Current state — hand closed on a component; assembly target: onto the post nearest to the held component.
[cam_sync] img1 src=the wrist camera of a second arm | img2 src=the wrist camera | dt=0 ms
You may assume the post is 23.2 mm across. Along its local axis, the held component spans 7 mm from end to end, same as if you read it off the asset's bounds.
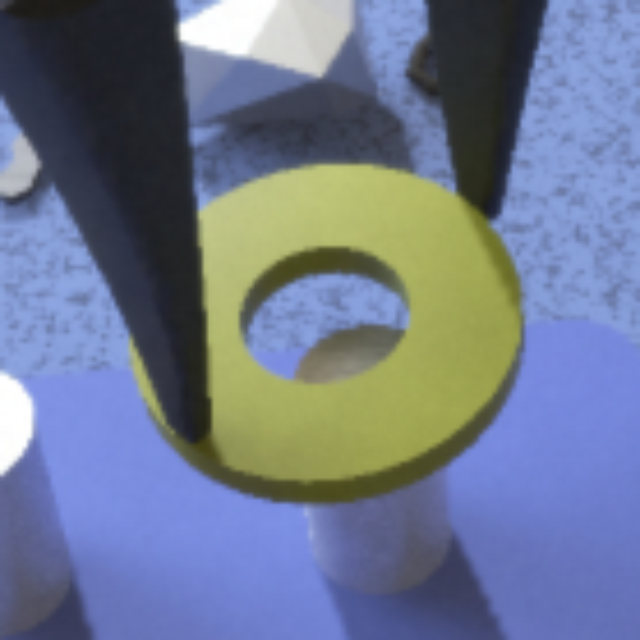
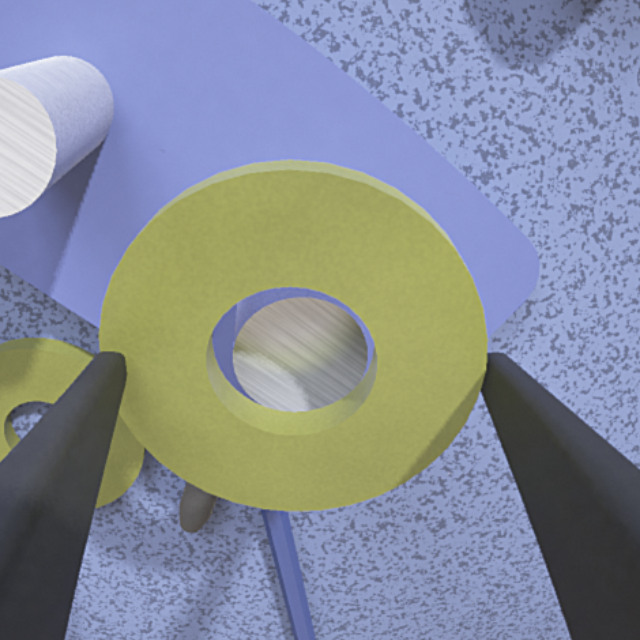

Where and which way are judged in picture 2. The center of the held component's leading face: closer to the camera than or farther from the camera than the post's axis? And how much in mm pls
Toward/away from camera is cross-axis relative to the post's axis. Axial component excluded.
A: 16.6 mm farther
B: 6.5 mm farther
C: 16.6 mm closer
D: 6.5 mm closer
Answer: D
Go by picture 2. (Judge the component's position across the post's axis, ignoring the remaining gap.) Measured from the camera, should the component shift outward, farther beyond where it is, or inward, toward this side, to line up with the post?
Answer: Outward
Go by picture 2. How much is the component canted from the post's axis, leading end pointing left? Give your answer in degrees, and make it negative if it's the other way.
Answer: -4
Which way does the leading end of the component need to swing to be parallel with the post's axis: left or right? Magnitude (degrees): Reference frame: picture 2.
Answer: 4° left
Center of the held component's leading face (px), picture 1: (329, 339)
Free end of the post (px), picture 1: (369, 383)
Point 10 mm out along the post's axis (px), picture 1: (366, 341)
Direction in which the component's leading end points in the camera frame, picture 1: [0.10, 0.65, 0.76]
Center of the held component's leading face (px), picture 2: (293, 344)
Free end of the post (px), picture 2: (300, 358)
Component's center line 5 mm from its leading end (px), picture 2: (291, 360)
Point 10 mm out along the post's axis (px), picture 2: (303, 390)
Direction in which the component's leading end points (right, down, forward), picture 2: [0.08, -0.53, 0.84]
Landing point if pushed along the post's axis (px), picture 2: (291, 325)
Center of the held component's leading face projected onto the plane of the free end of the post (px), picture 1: (332, 366)
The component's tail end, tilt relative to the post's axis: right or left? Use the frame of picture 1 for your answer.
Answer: Left
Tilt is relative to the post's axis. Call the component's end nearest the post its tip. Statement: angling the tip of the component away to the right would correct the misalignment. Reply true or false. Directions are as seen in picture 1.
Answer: false
